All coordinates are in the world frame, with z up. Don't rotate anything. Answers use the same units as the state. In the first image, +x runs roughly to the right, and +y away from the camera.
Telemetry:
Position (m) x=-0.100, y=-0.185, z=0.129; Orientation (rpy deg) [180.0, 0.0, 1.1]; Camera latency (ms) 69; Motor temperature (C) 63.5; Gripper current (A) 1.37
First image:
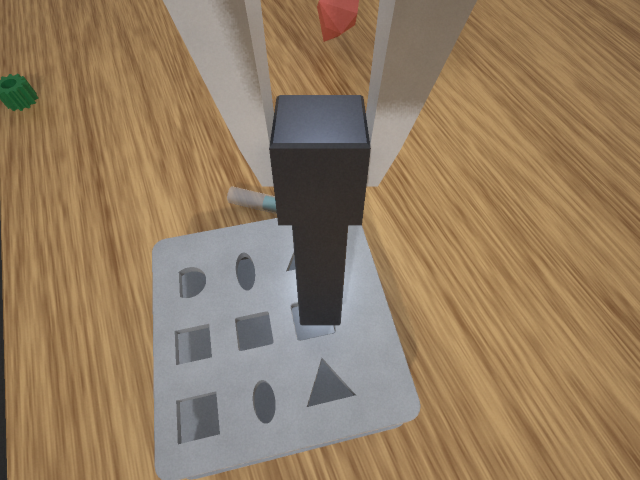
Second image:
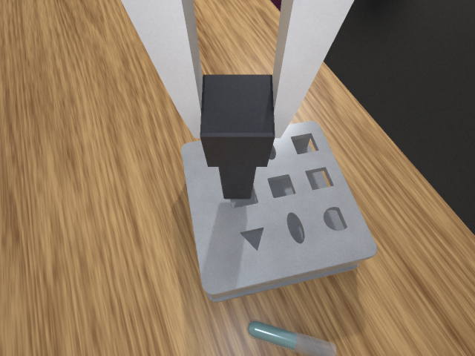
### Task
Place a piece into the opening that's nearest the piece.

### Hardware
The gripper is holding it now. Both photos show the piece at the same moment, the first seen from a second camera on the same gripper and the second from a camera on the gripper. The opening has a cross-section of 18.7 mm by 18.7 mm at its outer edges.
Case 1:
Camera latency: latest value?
69 ms

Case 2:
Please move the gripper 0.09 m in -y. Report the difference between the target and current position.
x=0.000, y=-0.090, z=0.000

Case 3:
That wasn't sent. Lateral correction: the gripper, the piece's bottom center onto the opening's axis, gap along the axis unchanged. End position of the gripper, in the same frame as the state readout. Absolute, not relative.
x=-0.104, y=-0.185, z=0.129
